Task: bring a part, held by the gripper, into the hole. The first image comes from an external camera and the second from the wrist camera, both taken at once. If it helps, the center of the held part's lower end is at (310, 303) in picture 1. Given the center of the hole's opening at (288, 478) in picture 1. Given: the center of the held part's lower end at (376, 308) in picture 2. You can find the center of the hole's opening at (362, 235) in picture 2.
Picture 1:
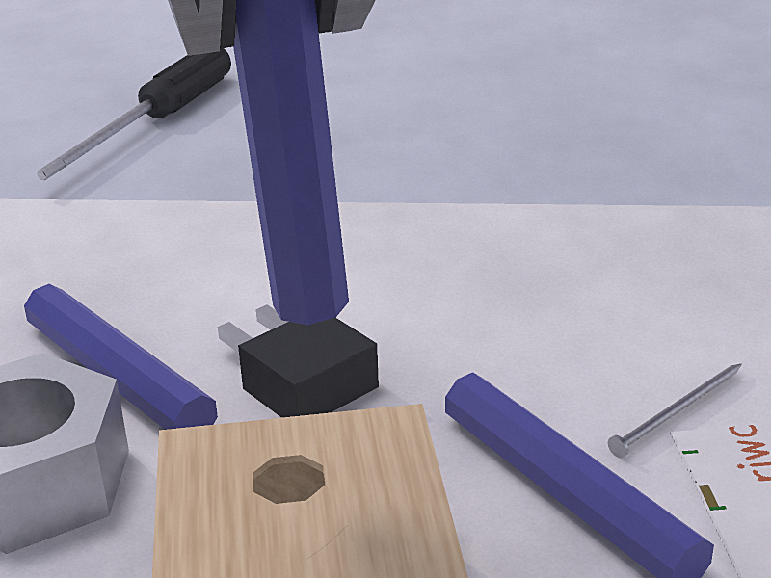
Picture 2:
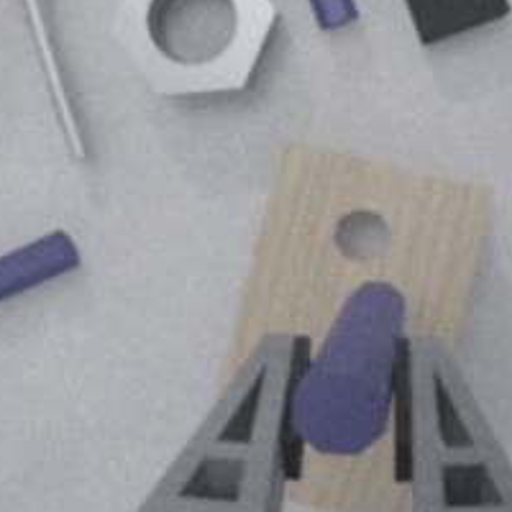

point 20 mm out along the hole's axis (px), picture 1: (280, 391)
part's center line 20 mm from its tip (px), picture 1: (296, 194)
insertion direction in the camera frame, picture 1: [0.03, 0.85, 0.52]
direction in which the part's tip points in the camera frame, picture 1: [0.08, 0.85, 0.53]
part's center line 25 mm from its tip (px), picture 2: (366, 337)
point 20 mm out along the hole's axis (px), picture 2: (359, 247)
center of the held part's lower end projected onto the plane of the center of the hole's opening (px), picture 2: (378, 272)
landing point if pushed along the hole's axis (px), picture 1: (325, 504)
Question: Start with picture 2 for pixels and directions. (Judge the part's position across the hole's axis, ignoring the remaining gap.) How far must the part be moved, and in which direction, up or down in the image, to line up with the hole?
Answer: 9.3 mm up
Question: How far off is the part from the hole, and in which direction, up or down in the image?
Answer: 9.3 mm down
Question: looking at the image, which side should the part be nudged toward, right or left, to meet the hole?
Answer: left
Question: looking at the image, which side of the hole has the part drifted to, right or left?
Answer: right
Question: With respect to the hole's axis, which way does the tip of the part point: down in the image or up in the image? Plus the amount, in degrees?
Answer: down, 0.6°
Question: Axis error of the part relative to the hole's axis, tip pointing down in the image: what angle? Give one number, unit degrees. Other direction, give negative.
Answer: 0.6
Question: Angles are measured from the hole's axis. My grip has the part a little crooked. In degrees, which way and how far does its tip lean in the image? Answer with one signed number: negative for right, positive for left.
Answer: -2.9°
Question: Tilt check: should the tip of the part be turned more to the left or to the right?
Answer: left
